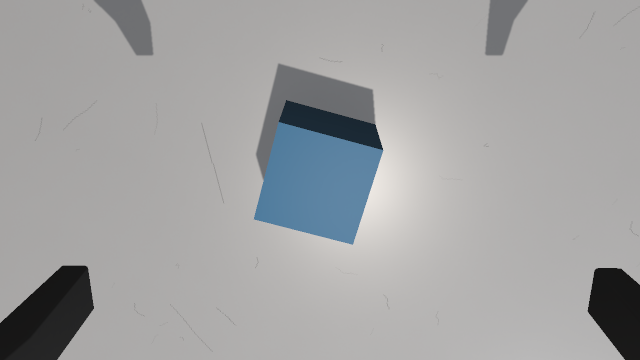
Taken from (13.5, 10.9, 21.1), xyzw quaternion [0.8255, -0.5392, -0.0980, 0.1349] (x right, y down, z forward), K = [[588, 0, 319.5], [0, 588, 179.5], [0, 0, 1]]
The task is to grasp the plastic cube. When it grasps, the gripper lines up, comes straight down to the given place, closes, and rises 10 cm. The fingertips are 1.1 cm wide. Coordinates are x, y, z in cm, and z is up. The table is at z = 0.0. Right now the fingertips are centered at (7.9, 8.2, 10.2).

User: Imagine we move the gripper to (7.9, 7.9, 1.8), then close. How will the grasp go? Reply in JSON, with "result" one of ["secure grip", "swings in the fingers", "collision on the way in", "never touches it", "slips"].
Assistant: {"result": "secure grip"}

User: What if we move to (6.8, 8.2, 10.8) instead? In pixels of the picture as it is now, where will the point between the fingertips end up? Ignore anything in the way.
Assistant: (317, 346)

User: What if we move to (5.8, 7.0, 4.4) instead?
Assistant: (342, 264)

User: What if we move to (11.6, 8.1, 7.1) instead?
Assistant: (402, 100)
